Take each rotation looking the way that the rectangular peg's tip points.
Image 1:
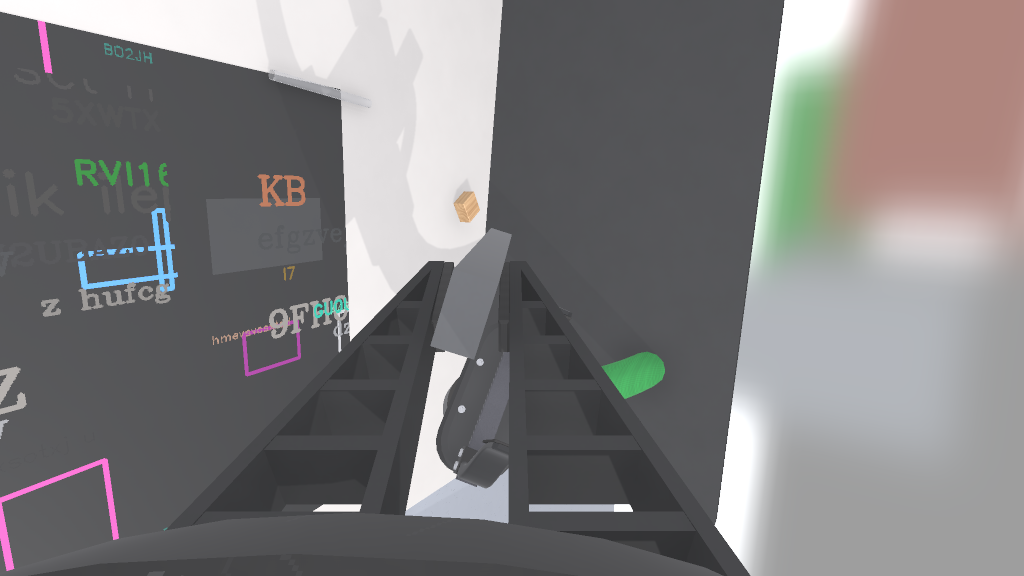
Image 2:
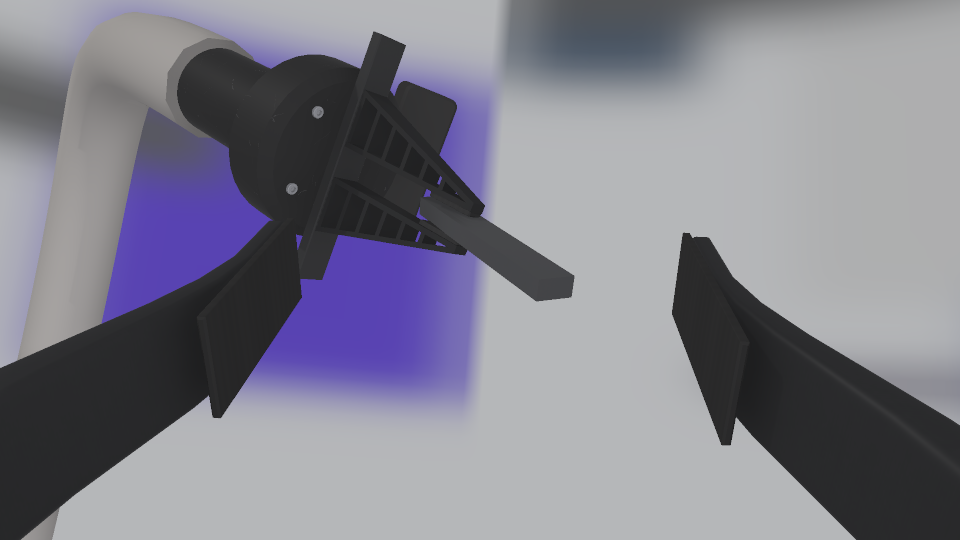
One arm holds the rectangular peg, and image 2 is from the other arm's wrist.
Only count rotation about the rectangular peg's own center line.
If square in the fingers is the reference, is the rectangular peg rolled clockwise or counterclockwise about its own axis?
clockwise
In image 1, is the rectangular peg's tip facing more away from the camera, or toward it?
away
